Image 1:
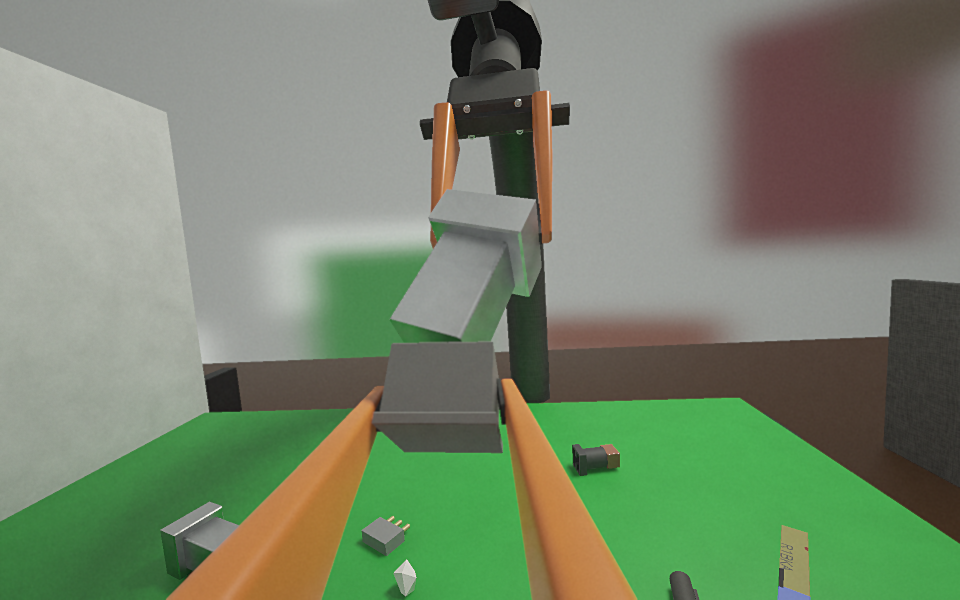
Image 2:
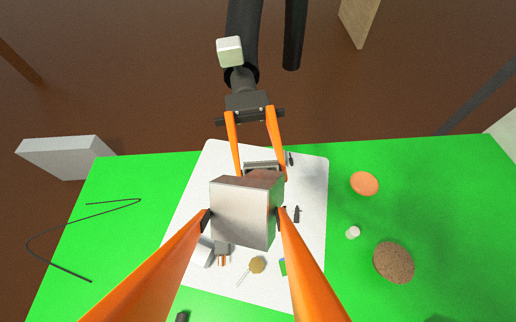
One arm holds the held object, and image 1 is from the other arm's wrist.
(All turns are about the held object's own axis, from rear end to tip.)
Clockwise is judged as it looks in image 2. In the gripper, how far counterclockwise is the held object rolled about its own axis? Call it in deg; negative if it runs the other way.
-2.6
